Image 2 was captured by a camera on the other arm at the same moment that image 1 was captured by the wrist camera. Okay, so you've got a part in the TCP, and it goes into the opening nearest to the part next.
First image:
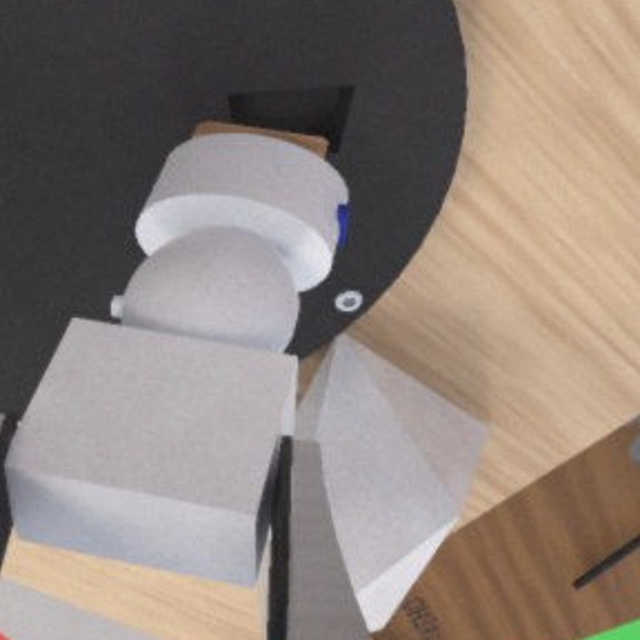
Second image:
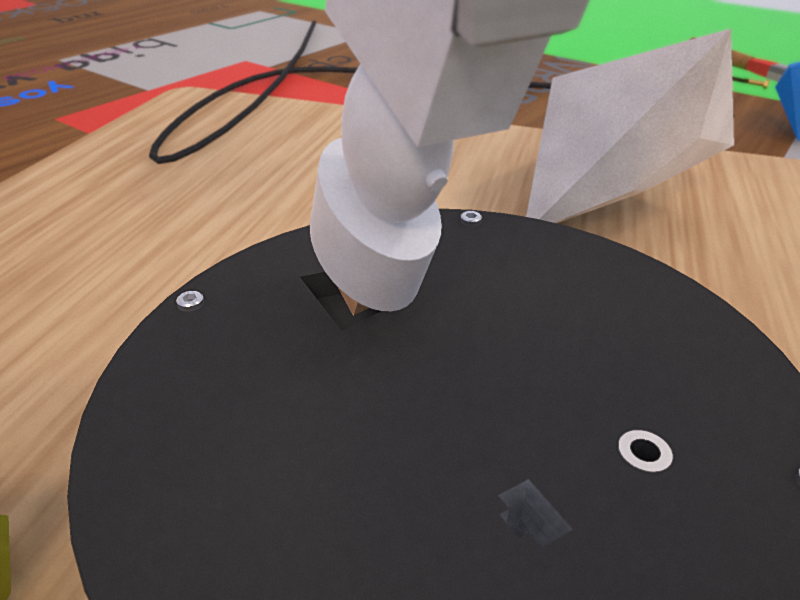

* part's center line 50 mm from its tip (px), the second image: (404, 104)
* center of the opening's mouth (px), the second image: (348, 293)
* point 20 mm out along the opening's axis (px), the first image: (309, 182)
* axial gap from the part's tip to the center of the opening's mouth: 11 mm
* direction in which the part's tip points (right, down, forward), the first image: [0.21, -0.64, 0.74]
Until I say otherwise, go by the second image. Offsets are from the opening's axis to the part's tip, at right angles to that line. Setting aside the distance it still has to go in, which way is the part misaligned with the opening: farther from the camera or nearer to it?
Nearer
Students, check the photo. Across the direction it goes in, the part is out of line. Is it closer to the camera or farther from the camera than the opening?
Closer
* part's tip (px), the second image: (358, 271)
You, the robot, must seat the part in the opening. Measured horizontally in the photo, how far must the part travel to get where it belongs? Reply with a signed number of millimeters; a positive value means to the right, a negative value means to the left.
-3 mm
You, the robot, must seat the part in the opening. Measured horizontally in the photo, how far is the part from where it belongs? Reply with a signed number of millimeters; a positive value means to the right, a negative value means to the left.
+3 mm
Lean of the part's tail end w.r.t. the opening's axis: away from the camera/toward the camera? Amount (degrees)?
toward, 19°
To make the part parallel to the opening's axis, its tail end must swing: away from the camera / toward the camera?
away
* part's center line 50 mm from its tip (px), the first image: (198, 341)
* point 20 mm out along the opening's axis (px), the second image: (344, 226)
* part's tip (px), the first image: (264, 158)
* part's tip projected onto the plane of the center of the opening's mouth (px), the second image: (360, 307)
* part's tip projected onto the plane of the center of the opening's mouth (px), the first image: (255, 126)
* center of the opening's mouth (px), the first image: (290, 124)
